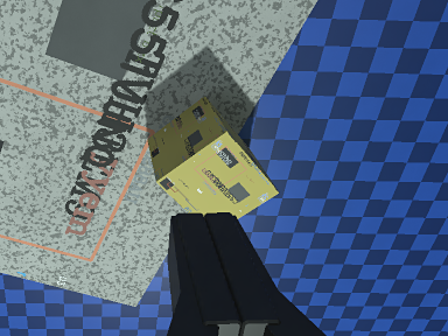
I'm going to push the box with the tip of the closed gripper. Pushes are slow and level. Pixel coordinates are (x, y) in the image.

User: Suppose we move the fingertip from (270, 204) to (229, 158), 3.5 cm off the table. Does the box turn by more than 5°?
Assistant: Yes.
